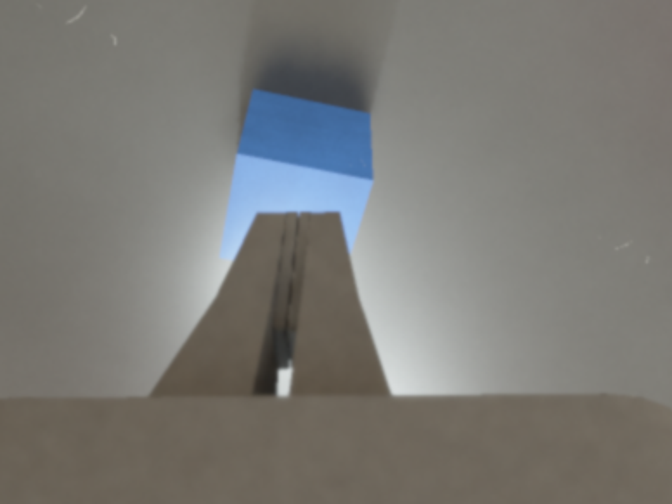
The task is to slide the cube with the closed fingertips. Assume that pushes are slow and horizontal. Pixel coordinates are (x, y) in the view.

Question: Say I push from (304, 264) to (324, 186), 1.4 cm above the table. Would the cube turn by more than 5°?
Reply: Yes
